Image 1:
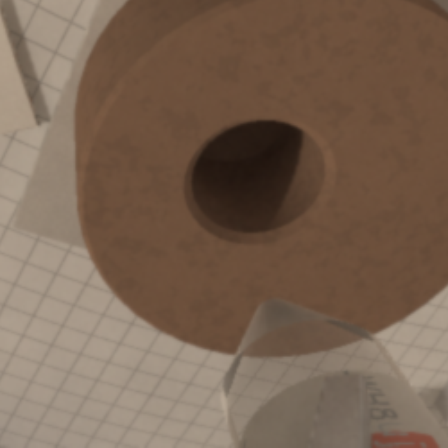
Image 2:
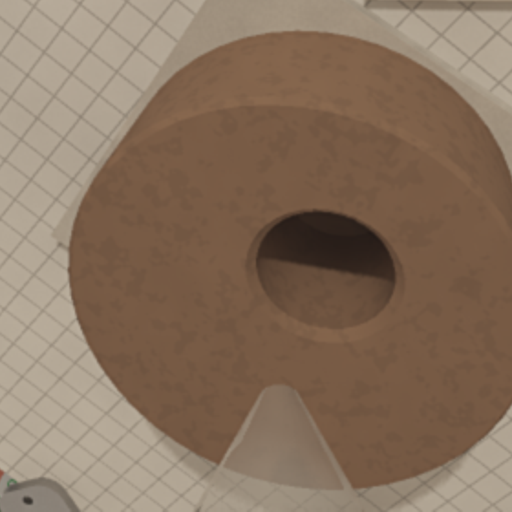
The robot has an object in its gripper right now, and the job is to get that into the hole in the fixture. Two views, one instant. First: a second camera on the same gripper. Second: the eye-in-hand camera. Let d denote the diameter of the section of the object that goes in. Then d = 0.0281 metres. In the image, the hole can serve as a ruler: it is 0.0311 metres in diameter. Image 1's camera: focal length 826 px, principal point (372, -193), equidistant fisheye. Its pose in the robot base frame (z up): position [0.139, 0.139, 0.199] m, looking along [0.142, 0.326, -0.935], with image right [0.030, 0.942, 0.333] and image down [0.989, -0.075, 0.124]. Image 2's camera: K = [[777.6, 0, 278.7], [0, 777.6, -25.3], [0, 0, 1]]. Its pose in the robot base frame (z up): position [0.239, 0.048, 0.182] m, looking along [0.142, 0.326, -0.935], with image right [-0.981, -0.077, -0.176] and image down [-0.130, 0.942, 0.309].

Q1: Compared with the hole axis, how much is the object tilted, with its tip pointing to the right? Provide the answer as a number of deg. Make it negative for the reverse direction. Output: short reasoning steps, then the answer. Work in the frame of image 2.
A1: Tip at (279, 400)
10 mm back along its center line: (279, 454)
If it were straight, that would be at (268, 453)
The difference has a component of 11.3 px to the right
At about 6.46 px/mm, that's 11.3 / 6.46 = 1.7 mm
Its tail end leans asin(1.7 / 10) = 10° that way, so its tip points to the left
Answer: -10
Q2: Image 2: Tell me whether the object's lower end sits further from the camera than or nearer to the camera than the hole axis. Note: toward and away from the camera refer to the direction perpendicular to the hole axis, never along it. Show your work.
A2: Image 2: tip at (279, 400), hole at (323, 277)
Image 1: tip at (274, 313), hole at (261, 183)
Let g be the gap along the axis, d the offset away from image 2's camera, and s the offset to the right in image 2
s ≈ -3.7 mm
In image 2 it looks 20.5 mm out along the axis: 0.64 g + 0.77 d + 0.01 s = 20.5
In image 1 it looks -7.6 mm across the axis (right is positive): 0.95 d + 0.3 s = -7.6
Solving: g = 40.3 mm, d = -6.8 mm
Answer: nearer
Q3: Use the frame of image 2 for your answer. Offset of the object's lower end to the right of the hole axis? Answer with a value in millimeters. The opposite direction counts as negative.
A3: -3.7
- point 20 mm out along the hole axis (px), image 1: (283, 233)
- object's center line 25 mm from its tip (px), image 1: (309, 389)
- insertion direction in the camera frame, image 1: [-0.33, -0.12, 0.93]
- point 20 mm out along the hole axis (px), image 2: (311, 346)
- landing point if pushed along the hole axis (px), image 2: (311, 248)
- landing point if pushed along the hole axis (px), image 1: (231, 200)
